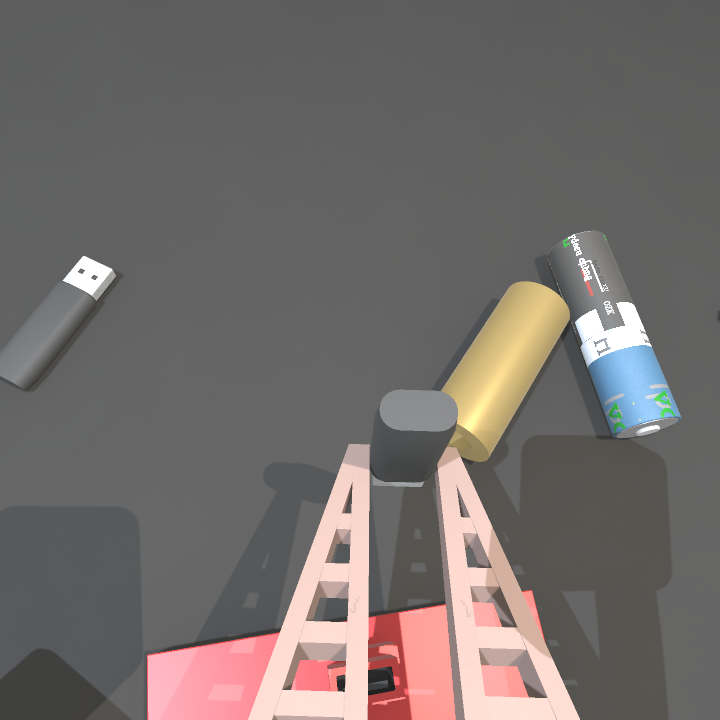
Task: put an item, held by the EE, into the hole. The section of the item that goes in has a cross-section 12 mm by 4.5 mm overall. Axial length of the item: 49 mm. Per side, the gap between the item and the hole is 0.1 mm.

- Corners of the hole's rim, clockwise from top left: [335, 676], [391, 665], [395, 690], [338, 701]
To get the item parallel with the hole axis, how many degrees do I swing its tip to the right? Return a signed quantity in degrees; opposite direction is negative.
-3
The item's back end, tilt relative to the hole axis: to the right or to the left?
Left
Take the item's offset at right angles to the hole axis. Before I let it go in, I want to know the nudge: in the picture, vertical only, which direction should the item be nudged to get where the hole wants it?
Down
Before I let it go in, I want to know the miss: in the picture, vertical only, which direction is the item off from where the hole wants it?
Up
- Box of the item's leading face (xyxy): [372, 467, 422, 487]
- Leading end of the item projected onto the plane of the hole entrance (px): [396, 478]
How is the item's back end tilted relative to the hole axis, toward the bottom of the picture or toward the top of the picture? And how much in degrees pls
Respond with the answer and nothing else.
0°
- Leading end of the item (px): [397, 477]
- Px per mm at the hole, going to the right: 4.7
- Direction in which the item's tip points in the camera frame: [-0.02, 0.41, 0.91]
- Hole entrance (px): [365, 683]
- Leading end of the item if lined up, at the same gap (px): [366, 684]
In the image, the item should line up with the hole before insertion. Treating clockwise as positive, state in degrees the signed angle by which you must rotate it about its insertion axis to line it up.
-10°
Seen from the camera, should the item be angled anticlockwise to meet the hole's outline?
Yes
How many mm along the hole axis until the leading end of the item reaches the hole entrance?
Unclear when looking along the axis: probably 0 to 10 mm. A side view would help.
